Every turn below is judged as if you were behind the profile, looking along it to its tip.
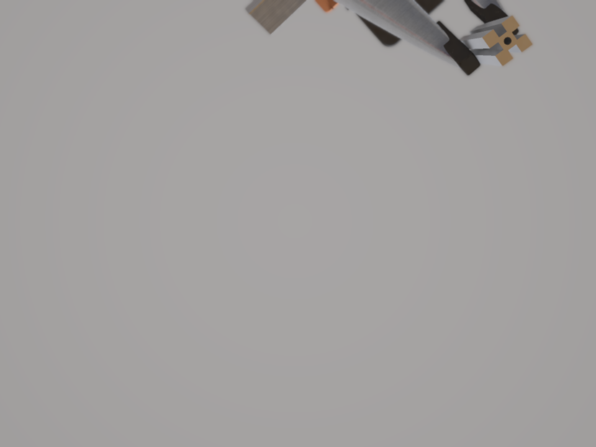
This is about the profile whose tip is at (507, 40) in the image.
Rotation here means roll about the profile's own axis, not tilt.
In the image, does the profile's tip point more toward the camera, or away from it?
toward

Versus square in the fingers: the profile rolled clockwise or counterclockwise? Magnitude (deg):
counterclockwise, 4.9°
